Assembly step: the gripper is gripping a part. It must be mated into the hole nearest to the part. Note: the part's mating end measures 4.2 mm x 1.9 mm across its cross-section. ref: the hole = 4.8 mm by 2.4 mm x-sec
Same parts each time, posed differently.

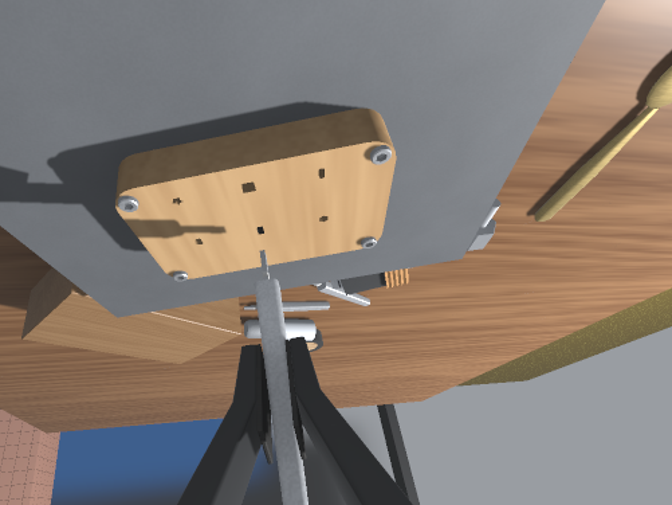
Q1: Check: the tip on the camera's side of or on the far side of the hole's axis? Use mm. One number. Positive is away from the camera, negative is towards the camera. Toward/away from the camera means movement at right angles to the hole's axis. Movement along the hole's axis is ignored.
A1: -0.2

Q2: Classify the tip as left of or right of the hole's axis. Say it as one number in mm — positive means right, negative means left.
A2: -0.2

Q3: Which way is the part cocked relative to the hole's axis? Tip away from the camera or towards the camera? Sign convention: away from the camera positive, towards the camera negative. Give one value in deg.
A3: 0.2

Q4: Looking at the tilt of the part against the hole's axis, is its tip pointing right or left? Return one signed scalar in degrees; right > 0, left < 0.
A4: -0.2
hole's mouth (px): (260, 230)
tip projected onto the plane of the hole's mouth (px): (260, 230)

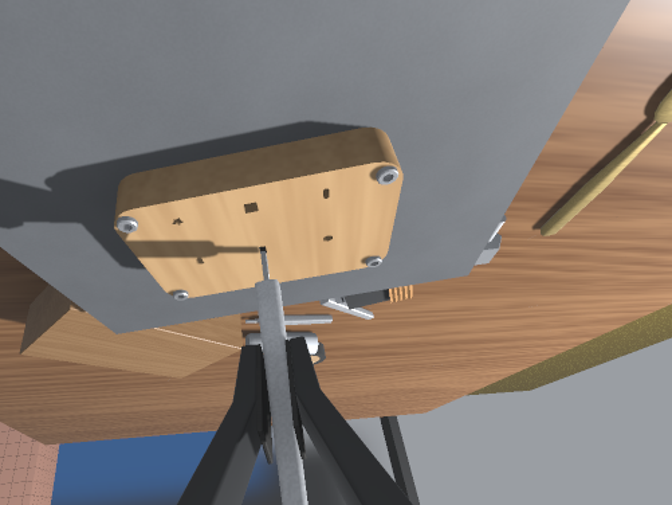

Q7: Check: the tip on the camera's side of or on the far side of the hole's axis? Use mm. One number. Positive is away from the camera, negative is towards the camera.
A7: 0.0

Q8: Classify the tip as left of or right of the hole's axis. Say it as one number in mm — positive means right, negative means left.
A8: 0.0

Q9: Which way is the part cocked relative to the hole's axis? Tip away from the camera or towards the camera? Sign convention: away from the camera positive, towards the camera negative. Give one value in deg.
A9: 0.0

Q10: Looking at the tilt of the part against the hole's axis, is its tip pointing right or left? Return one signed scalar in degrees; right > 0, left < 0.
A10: 0.0
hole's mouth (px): (263, 250)
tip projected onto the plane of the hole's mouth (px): (263, 250)

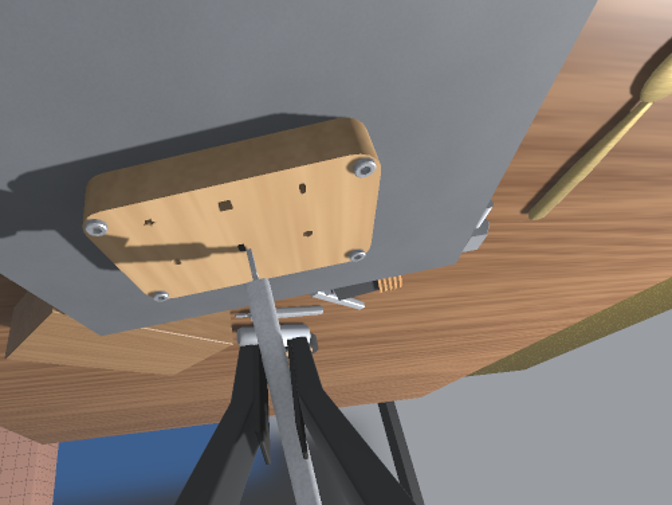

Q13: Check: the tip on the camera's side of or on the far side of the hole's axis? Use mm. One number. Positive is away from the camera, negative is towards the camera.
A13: 1.3

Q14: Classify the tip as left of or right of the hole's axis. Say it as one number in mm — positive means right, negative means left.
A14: 2.5

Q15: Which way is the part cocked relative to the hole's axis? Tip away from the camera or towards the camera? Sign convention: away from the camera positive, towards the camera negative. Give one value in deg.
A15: -3.1

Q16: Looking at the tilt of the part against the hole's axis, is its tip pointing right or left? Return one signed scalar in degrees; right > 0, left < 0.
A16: -4.3
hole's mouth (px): (241, 247)
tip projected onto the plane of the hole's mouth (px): (249, 248)

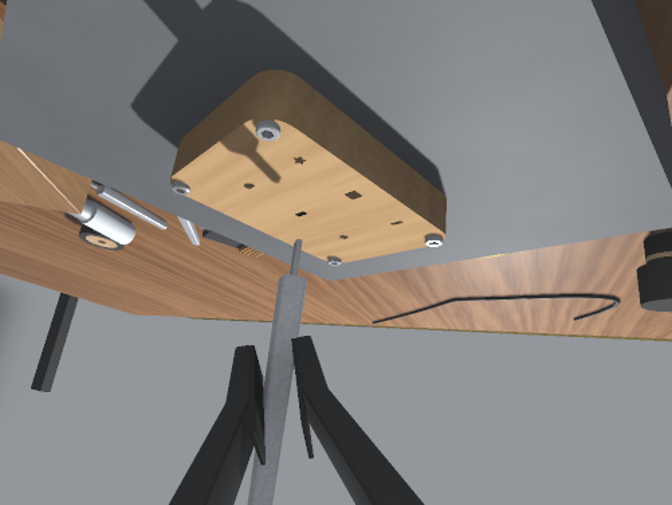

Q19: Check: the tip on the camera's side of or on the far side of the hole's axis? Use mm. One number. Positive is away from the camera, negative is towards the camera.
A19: -6.5

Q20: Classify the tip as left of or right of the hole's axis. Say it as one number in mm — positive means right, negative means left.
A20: 0.4

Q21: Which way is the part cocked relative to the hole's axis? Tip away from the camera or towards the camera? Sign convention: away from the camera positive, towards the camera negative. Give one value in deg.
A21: 0.0

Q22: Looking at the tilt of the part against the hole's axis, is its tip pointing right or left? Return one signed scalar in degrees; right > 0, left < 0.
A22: 0.0
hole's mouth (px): (301, 214)
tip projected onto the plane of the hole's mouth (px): (303, 206)
